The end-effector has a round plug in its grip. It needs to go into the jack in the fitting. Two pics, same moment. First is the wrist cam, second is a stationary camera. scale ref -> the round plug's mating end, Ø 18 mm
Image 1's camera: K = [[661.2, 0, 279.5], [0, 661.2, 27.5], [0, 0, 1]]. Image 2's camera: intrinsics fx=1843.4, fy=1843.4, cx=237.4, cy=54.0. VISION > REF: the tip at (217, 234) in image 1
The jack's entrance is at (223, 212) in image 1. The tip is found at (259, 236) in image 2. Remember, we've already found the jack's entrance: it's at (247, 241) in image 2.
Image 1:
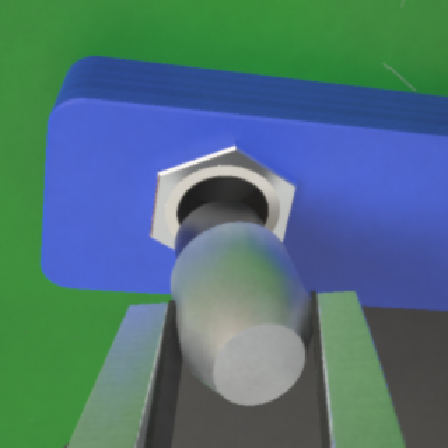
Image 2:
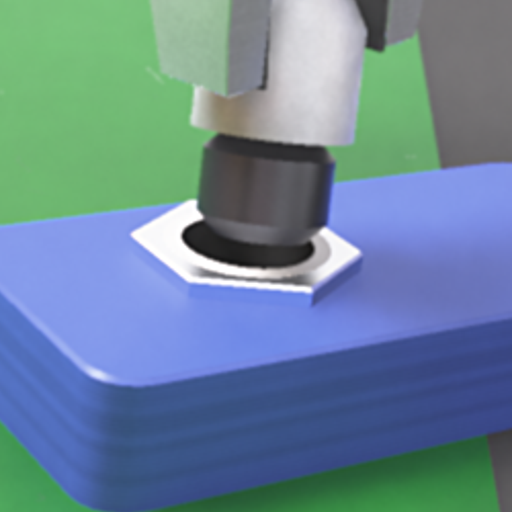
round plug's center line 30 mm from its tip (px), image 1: (251, 337)
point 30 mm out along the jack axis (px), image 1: (226, 339)
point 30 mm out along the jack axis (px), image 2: (272, 30)
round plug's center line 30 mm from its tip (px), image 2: (286, 13)
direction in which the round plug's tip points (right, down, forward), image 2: [-0.12, 0.99, 0.05]
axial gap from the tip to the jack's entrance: 2.4 mm
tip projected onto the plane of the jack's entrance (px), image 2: (257, 252)
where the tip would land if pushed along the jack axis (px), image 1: (217, 226)
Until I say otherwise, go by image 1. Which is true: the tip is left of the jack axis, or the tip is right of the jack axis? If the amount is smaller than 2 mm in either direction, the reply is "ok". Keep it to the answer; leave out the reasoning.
ok
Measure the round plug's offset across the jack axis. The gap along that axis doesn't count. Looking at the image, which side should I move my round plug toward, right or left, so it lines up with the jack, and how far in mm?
Right, 1.2 mm
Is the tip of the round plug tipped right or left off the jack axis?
left
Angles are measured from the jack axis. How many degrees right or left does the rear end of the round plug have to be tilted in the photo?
10° left.
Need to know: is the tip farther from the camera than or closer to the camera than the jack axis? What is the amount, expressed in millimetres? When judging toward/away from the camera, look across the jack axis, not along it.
farther, 3.3 mm
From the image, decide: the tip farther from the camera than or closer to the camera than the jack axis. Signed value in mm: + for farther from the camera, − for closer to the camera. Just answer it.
+3.3
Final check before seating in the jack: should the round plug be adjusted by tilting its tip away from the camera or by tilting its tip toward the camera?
It should be adjusted by tilting its tip 10° toward the camera.
